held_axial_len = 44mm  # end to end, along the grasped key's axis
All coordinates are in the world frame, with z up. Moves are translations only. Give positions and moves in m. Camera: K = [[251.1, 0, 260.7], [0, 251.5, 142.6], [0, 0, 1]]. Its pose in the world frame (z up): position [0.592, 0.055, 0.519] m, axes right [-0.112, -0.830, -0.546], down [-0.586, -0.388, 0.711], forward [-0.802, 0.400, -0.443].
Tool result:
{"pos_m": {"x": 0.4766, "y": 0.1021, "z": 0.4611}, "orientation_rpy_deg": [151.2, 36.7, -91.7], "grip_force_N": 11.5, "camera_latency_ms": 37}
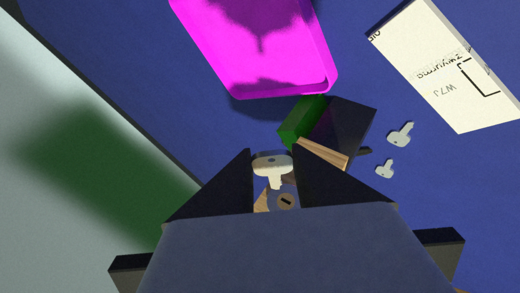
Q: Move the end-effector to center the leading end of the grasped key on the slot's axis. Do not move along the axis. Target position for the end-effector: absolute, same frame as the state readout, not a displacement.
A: {"x": 0.4766, "y": 0.1012, "z": 0.4541}

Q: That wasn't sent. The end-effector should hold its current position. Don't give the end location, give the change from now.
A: {"x": 0.0000, "y": 0.0000, "z": 0.0000}
